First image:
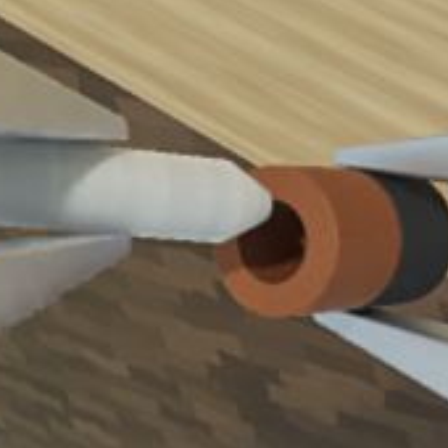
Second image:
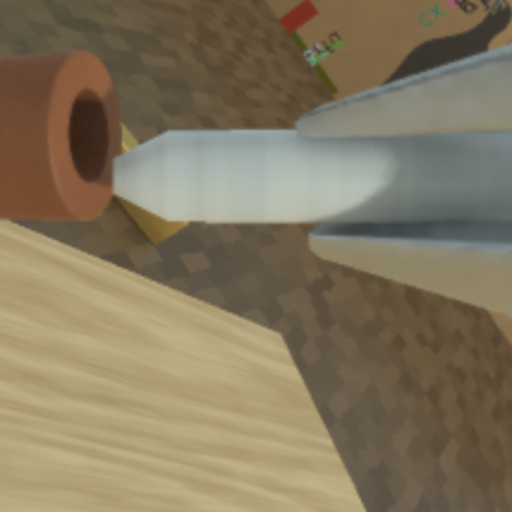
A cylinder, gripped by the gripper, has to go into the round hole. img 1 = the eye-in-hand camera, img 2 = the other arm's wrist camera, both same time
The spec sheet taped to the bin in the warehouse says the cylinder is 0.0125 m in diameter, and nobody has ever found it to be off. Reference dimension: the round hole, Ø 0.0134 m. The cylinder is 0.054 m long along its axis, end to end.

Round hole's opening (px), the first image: (271, 241)
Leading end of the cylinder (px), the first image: (262, 205)
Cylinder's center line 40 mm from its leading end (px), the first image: (20, 182)
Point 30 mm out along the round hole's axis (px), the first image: (141, 246)
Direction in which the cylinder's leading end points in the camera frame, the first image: [0.88, 0.08, 0.46]
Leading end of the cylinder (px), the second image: (114, 176)
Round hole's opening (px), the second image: (89, 135)
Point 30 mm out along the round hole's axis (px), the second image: (305, 128)
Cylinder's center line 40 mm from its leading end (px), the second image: (419, 175)
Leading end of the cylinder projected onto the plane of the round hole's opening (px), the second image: (90, 176)
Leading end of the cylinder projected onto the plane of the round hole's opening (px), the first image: (276, 205)
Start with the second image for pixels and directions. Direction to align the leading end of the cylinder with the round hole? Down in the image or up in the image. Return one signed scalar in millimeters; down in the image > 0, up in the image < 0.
-5.8
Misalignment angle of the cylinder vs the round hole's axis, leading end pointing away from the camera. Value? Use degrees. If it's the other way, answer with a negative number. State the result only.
-20
